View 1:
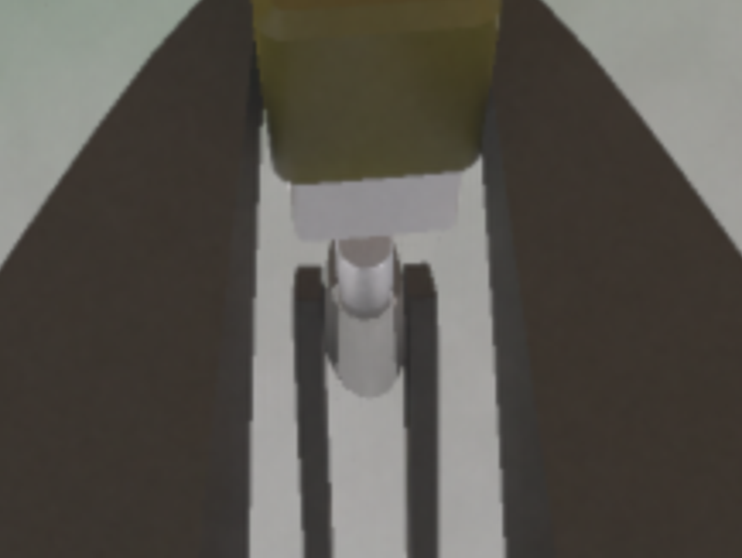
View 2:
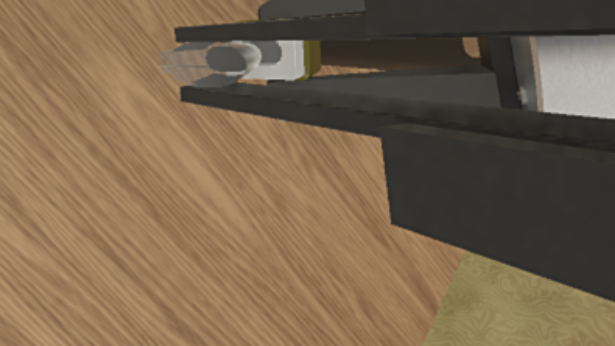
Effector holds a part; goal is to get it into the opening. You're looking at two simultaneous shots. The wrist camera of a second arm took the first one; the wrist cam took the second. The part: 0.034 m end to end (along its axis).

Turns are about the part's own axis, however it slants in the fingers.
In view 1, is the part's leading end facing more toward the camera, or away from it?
Toward
